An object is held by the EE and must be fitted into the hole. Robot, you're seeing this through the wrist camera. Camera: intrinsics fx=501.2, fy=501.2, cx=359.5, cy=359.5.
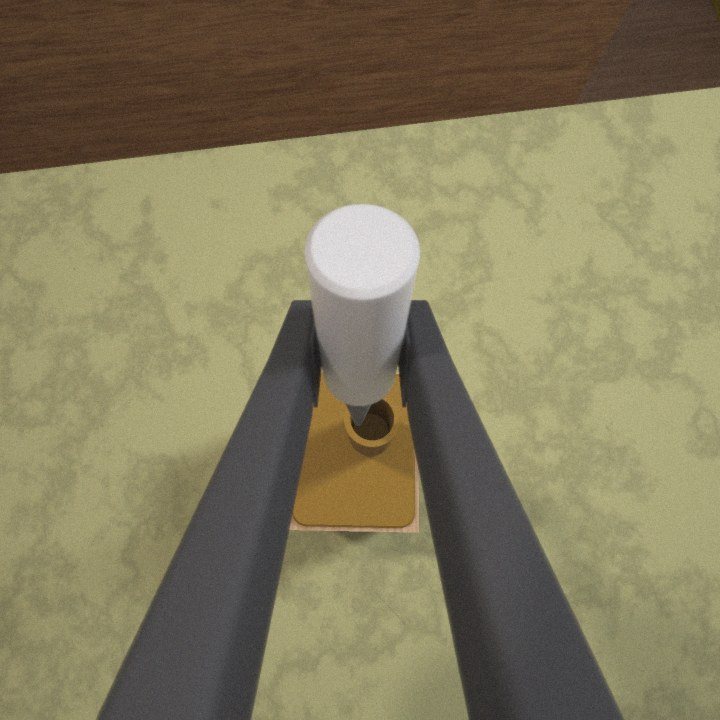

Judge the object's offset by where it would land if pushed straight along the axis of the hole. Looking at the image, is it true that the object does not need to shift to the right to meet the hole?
No
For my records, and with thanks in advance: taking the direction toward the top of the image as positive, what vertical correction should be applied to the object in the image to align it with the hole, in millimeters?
+3 mm
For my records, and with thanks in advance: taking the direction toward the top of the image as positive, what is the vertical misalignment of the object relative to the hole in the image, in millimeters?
-3 mm
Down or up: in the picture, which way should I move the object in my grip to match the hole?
up
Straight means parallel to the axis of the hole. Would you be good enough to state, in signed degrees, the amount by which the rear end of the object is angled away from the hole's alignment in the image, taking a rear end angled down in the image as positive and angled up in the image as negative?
-9.2°
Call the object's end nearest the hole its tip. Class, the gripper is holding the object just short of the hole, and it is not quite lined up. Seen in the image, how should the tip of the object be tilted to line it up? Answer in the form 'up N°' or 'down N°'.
up 9.2°
